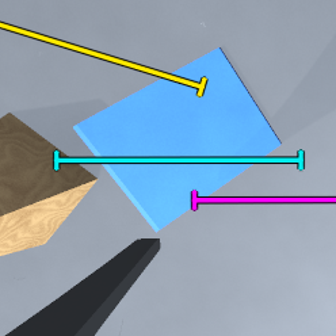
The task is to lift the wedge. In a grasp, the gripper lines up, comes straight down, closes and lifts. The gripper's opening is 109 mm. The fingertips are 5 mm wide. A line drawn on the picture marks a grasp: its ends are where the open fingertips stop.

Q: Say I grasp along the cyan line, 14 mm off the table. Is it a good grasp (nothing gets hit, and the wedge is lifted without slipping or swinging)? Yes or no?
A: No
